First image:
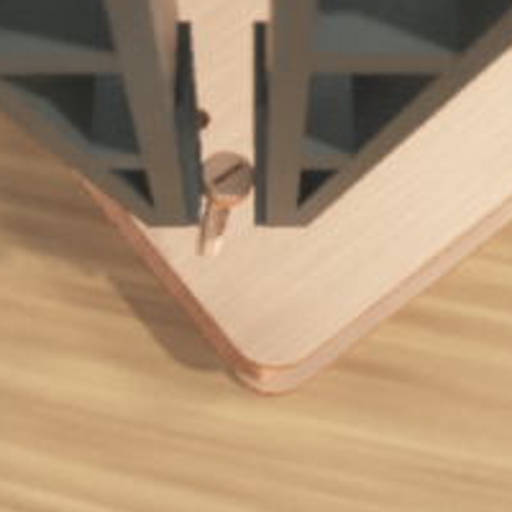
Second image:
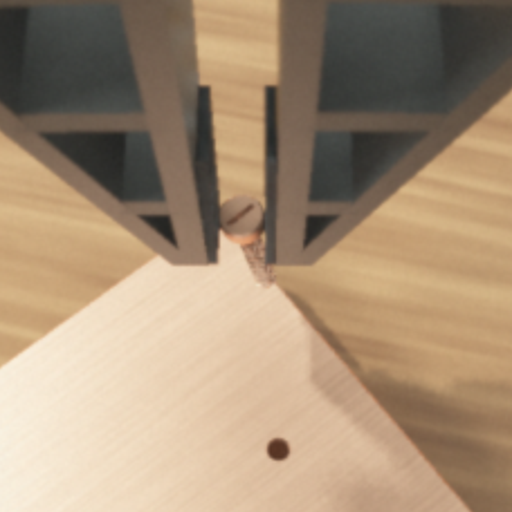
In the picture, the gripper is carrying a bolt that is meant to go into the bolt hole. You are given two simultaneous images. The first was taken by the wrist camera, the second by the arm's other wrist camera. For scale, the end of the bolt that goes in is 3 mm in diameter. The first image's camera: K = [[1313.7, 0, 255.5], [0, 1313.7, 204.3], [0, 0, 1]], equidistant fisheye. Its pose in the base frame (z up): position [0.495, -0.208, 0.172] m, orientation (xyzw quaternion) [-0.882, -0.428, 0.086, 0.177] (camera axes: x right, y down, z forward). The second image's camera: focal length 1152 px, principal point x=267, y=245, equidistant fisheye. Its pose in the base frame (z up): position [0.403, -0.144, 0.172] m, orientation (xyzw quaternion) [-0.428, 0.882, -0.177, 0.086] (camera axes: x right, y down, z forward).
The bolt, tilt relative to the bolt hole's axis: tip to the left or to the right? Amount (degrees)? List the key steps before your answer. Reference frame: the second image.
Tip at x=265, y=279
20 mm back along its center line: x=242, y=220
If it were straight, that would be at x=265, y=219
The difference has a component of 23.0 px to the left
At about 8.33 px/mm, that's 23.0 / 8.33 = 2.8 mm
Its upper end leans asin(2.8 / 20) = 8° that way, so its tip points to the right
Answer: 8 deg right
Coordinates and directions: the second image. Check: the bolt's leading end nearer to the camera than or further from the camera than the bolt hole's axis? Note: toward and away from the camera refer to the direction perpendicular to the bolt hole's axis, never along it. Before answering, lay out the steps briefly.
The second image: tip at x=265, y=279, bolt hole at x=278, y=449
The first image: tip at x=206, y=247, bolt hole at x=198, y=119
Let g be the gap along the axis, d the offset away from the second image's camera, and s the offset to the right in the second image
s ≈ -2.1 mm
In the second image it looks 23.1 mm out along the axis: 0.22 g + 0.98 d + 0.03 s = 23.1
In the first image it looks -15.3 mm out along the axis: 0.45 g - 0.89 d + 0.1 s = -15.3
Solving: g = 9.2 mm, d = 21.6 mm
Answer: further
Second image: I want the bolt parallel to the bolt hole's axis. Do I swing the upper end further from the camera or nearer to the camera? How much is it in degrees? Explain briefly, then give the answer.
Tip at x=265, y=279
20 mm back along its center line: x=242, y=220
If it were straight, that would be at x=265, y=219
The difference has a component of 0.7 px nearer to the camera
At about 7.57 px/mm, that's 0.7 / 7.57 = 0.1 mm
Its upper end leans asin(0.1 / 20) = 0° that way
Answer: 0 deg
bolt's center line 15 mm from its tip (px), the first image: x=220, y=198
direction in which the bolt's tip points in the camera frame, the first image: [-0.14, 0.38, 0.91]
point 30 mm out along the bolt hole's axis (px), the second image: x=280, y=391
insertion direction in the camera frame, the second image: [0.00, 0.39, 0.92]
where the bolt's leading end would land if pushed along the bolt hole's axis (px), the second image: x=265, y=302
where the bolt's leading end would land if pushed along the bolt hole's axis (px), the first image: x=209, y=273
